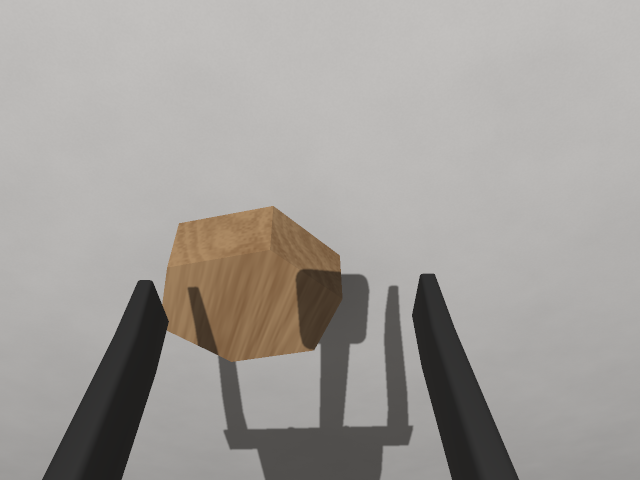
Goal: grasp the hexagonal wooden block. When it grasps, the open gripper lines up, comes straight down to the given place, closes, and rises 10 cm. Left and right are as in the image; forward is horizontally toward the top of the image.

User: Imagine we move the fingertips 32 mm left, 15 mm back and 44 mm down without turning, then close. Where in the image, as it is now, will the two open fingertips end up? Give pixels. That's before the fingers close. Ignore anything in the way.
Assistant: [111, 237] and [311, 232]

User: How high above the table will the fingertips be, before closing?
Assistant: 14 mm

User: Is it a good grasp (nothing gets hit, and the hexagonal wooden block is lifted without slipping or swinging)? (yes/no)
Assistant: no

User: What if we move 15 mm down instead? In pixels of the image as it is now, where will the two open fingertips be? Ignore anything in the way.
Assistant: [170, 266] and [408, 261]

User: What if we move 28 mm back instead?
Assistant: [179, 350] and [404, 345]

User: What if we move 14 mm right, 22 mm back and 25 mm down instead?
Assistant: [224, 283] and [433, 278]

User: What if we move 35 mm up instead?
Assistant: [133, 410] and [436, 403]
